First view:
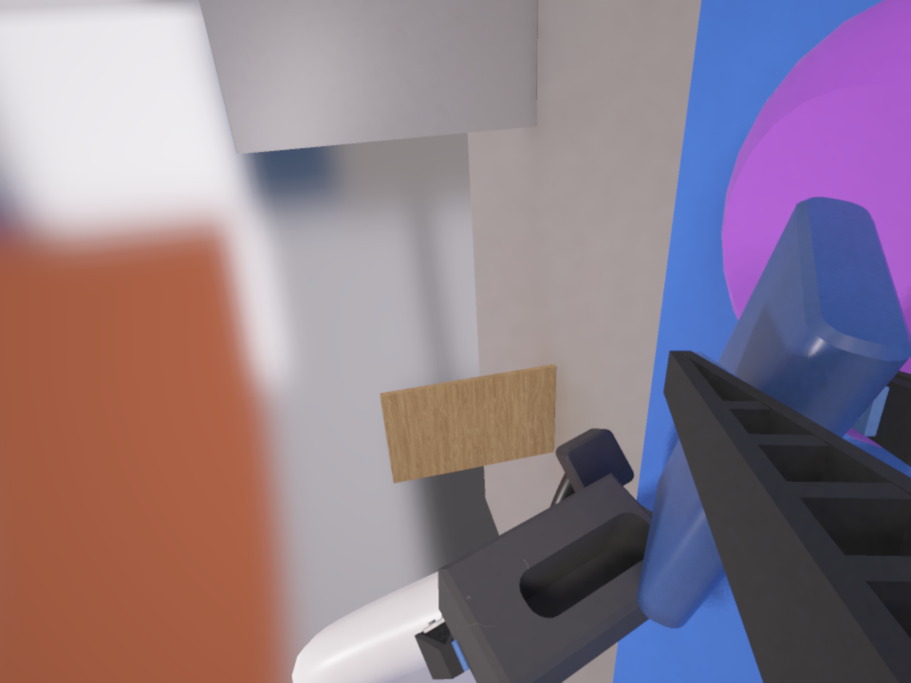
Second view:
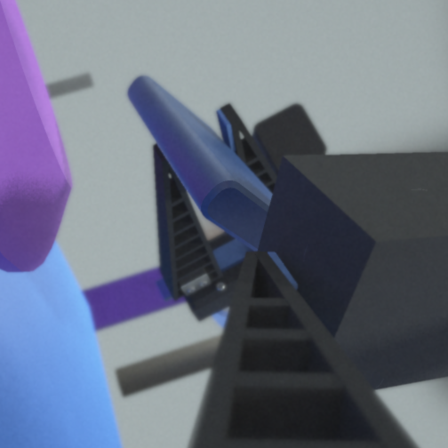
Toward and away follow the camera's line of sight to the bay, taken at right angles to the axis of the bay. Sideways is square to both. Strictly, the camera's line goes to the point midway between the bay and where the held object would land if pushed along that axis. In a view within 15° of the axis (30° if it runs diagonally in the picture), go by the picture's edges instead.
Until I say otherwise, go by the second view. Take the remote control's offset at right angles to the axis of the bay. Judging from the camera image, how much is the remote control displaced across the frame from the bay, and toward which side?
18.3 mm toward the left
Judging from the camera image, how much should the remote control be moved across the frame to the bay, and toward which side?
18.3 mm toward the right
